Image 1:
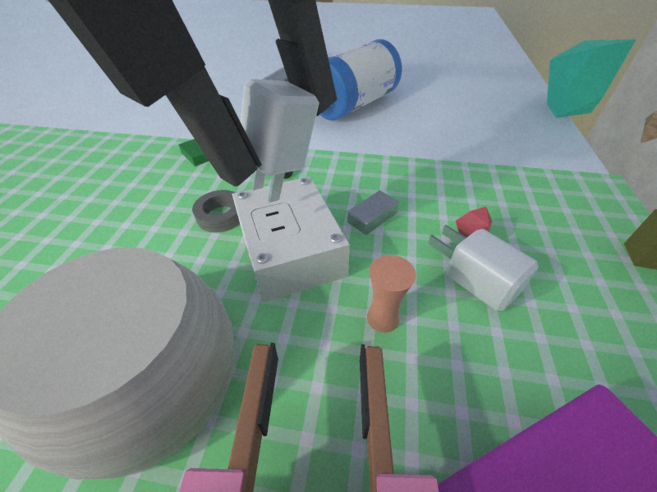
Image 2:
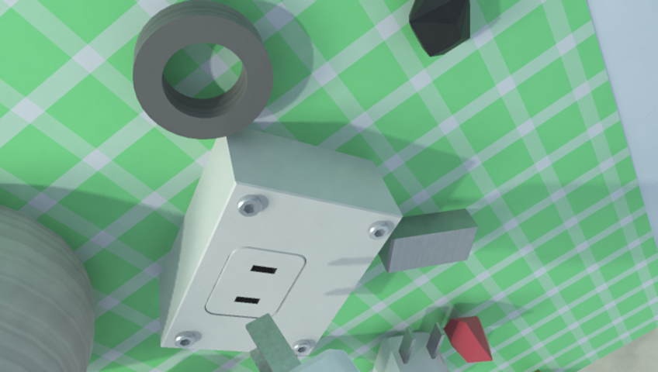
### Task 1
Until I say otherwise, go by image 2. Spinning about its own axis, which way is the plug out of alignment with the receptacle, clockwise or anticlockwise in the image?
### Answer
It's out anticlockwise.
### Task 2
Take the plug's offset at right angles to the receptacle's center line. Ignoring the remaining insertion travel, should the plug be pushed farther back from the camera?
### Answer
Yes.
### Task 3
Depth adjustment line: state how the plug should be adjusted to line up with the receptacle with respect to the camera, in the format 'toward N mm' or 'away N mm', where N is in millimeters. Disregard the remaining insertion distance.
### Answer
away 2.4 mm
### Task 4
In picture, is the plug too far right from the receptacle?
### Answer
No
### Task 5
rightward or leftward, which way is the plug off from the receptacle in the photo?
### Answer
leftward
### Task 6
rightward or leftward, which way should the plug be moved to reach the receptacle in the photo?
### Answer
rightward
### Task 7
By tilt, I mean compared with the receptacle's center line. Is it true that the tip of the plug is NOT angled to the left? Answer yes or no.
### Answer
no
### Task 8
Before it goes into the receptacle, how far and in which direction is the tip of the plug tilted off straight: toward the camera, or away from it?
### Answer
5° toward the camera
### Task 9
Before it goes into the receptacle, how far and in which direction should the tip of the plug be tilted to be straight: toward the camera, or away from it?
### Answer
5° away from the camera
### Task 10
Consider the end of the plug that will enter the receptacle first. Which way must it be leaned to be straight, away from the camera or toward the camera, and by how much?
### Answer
Away from the camera, 5°
